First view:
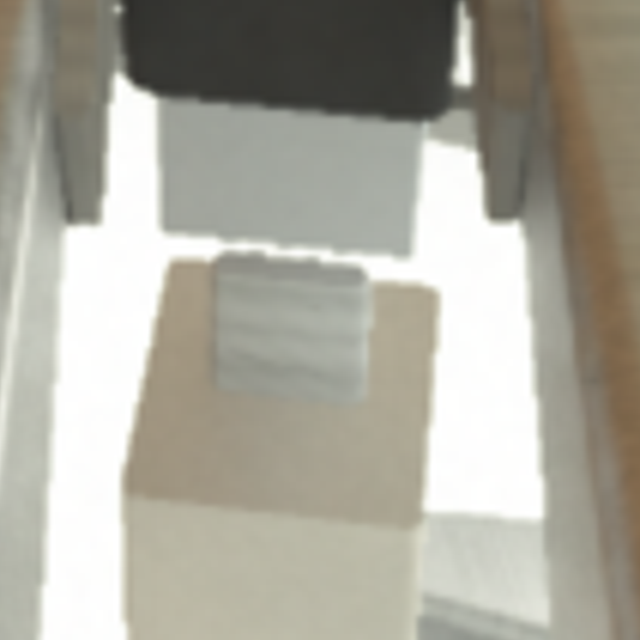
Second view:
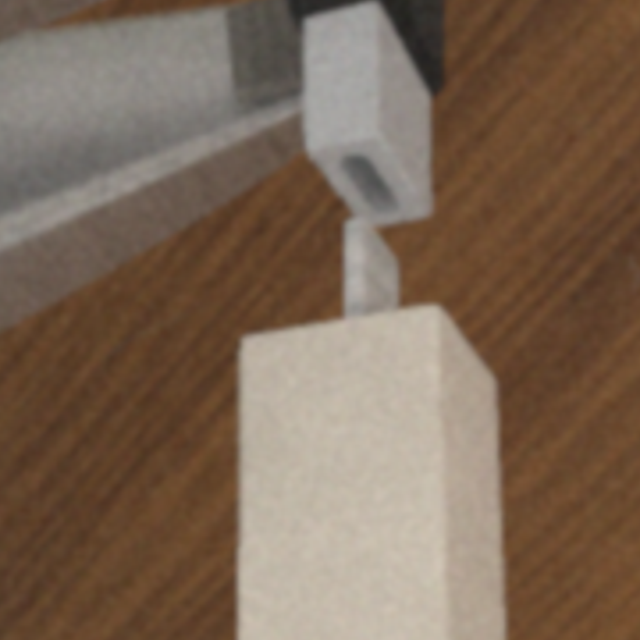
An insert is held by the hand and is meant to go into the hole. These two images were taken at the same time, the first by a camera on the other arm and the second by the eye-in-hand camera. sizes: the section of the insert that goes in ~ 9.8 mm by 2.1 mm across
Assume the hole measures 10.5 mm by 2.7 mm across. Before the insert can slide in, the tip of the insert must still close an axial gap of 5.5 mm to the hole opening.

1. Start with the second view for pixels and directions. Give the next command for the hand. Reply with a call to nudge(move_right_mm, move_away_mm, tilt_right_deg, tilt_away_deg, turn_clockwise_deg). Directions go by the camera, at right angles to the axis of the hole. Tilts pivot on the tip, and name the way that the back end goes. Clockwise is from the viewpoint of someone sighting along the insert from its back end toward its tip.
nudge(0.0, -0.1, 0, -1, 0)
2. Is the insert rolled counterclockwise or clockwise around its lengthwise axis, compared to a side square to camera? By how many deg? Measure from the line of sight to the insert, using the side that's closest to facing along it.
20 degrees counterclockwise
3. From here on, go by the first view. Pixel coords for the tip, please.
[290, 267]
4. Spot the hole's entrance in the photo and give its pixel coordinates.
[292, 205]
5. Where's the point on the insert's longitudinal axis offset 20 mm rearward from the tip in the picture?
[285, 468]
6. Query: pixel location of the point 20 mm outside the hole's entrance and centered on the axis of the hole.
[289, 417]
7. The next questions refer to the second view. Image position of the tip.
[371, 243]
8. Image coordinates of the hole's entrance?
[371, 185]
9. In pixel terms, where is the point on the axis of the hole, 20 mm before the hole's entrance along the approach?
[373, 397]
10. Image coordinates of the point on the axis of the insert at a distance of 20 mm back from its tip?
[375, 457]
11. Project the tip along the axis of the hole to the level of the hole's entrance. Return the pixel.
[371, 185]
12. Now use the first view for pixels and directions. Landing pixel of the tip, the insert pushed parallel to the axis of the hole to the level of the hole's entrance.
[291, 205]
